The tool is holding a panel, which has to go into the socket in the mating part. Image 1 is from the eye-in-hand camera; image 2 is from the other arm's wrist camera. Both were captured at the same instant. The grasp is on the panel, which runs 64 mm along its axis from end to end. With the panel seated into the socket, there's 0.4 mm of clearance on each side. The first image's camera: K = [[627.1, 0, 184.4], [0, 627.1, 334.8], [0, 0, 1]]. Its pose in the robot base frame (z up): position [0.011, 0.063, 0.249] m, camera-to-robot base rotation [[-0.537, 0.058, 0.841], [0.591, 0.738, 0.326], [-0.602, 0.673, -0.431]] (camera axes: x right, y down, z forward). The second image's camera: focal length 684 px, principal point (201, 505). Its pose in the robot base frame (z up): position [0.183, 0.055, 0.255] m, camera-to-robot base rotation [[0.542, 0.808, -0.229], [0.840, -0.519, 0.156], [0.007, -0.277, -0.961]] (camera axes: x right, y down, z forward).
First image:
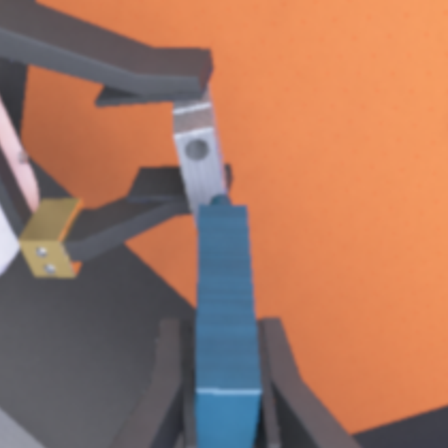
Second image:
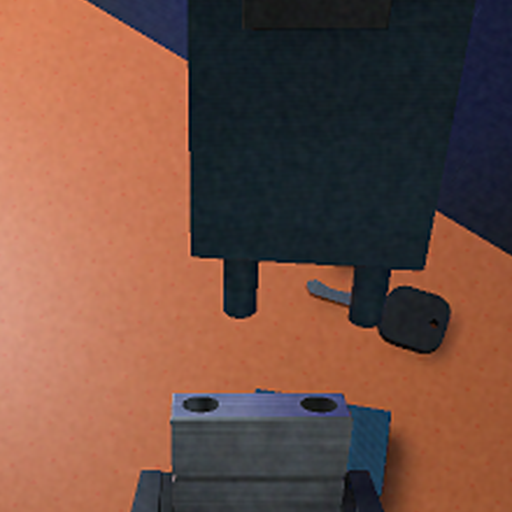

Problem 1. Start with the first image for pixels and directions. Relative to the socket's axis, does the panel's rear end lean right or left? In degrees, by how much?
Left, 3°
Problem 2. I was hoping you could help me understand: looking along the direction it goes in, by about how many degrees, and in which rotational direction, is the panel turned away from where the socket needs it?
12° clockwise
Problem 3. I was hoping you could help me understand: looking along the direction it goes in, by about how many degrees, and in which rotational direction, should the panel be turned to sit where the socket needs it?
12° counterclockwise
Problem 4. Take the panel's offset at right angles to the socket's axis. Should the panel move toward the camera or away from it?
toward
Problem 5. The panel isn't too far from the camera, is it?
Yes, it is.
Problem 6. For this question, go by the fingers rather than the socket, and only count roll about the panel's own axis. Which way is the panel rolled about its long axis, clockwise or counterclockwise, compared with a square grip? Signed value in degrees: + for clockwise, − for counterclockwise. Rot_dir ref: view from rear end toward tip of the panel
0
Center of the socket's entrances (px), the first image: (204, 183)
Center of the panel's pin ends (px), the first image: (219, 234)
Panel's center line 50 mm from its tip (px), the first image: (222, 388)
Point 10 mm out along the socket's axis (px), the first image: (206, 205)
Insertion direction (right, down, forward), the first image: [-0.03, -0.74, 0.67]
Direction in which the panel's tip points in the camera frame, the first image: [0.02, -0.74, 0.67]
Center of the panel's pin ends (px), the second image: (301, 318)
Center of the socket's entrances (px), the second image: (259, 404)
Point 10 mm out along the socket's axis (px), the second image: (262, 349)
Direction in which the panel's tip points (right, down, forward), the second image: [0.00, 0.80, 0.60]
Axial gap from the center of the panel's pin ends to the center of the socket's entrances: 14.5 mm
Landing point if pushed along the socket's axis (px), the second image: (294, 399)
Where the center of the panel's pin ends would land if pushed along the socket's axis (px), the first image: (215, 200)
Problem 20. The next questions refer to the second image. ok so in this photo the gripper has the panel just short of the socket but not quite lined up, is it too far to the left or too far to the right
too far to the right
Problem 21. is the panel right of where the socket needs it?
yes
